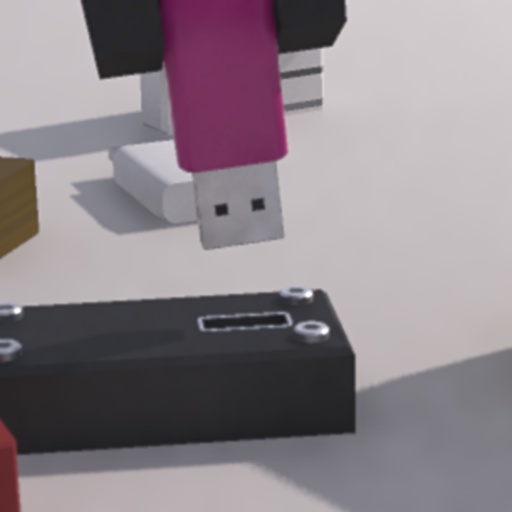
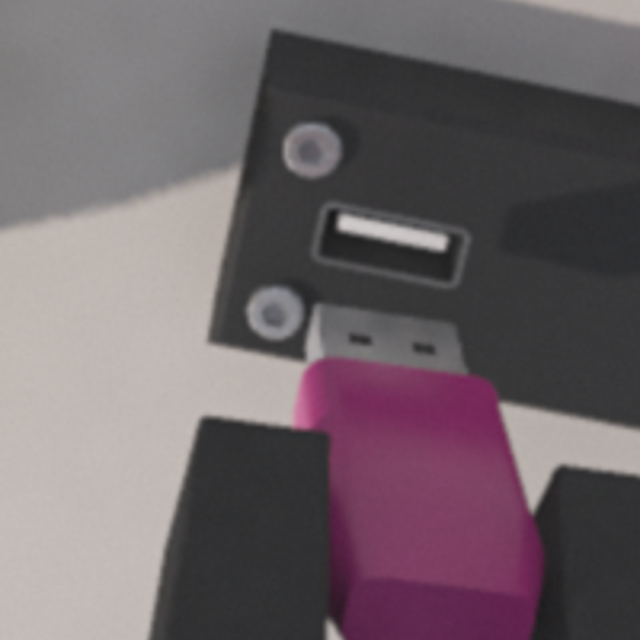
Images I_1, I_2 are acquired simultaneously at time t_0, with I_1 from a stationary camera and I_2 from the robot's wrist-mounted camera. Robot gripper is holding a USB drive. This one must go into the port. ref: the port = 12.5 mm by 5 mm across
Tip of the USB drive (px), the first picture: (242,240)
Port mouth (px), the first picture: (245,321)
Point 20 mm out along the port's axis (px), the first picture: (241,189)
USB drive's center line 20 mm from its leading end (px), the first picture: (226,105)
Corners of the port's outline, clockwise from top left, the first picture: (201,318), (285,313), (289,325), (204,330)
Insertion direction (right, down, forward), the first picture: [0.03, 0.92, 0.39]
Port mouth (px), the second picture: (390,245)
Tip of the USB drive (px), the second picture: (380,336)
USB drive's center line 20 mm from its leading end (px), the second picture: (405,460)
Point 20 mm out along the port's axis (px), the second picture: (392,348)
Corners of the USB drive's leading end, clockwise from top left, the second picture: (315,302), (455,322), (444,369), (305,349)
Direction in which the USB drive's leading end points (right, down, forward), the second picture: [-0.05, -0.37, 0.93]
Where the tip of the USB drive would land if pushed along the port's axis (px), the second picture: (379,278)
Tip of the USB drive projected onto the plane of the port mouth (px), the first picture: (244,314)

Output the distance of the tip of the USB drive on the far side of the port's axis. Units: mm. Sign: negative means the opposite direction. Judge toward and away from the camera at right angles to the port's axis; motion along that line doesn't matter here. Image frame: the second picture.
+3

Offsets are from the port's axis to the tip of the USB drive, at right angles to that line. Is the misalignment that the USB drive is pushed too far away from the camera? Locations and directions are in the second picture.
Yes

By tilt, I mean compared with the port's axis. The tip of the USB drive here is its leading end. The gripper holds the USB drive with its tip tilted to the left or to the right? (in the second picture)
The tip is tilted to the left.

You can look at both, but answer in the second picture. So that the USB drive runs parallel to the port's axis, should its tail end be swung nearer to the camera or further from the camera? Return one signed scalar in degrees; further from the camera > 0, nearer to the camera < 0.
-1

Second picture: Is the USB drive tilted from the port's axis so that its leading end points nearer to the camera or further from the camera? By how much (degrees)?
1° nearer

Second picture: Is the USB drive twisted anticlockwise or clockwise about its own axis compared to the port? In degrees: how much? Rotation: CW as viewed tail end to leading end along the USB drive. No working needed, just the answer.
1° anticlockwise

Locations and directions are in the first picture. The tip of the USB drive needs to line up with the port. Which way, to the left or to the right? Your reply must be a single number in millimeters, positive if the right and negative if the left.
0

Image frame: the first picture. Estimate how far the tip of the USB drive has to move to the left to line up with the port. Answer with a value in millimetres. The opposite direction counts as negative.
0

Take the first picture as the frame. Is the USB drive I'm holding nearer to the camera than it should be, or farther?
It's farther than it should be.
